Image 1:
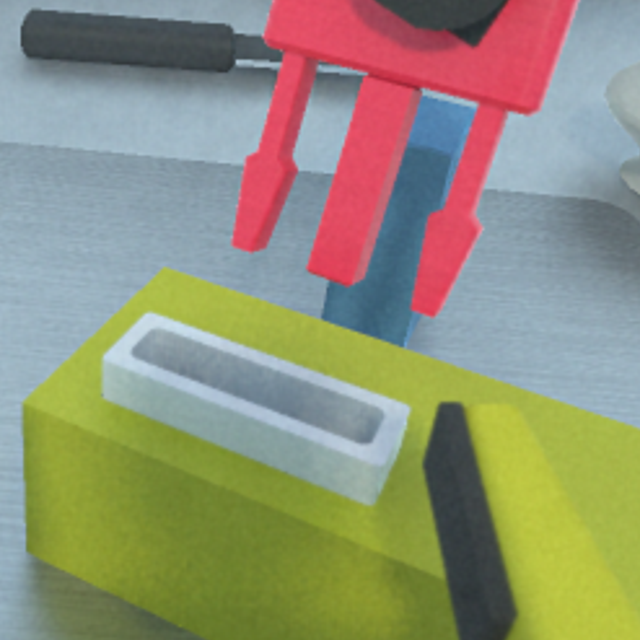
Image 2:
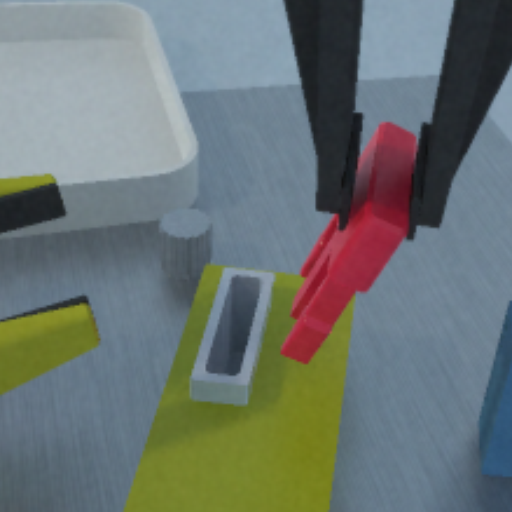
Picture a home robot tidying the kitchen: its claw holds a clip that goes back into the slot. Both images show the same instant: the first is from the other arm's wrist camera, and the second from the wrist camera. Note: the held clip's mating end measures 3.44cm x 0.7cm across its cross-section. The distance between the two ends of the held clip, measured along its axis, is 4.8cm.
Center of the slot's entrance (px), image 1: (254, 382)
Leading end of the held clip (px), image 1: (334, 277)
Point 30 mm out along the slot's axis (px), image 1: (283, 187)
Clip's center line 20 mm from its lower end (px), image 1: (375, 142)
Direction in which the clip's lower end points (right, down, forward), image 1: [-0.25, 0.93, 0.25]
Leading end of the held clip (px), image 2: (304, 313)
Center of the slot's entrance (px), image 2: (235, 322)
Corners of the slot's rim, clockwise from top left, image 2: (232, 274), (263, 278), (239, 376), (203, 372)
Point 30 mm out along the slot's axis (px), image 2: (238, 228)
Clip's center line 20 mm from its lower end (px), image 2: (339, 259)
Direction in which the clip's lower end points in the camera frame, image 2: [-0.49, 0.70, 0.52]
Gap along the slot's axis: 9 mm
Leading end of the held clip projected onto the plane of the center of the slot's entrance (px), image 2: (301, 341)
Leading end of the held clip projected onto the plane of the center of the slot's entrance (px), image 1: (324, 329)

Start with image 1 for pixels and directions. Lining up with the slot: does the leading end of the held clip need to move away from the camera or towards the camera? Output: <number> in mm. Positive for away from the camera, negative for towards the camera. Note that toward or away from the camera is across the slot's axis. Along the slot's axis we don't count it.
-15

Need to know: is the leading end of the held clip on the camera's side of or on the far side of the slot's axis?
Far side

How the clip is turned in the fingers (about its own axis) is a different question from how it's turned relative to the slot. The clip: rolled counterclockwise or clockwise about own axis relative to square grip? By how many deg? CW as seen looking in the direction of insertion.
0°

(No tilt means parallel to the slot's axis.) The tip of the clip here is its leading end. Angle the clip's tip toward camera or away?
away

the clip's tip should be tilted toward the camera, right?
no

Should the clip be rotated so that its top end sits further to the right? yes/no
no

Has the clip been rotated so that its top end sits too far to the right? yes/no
yes

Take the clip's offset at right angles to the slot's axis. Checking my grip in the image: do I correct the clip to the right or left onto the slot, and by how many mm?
Left, 9 mm

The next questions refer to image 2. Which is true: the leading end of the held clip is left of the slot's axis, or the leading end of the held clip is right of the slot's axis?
Right

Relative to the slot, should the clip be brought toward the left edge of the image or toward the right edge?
It should be brought toward the left edge.
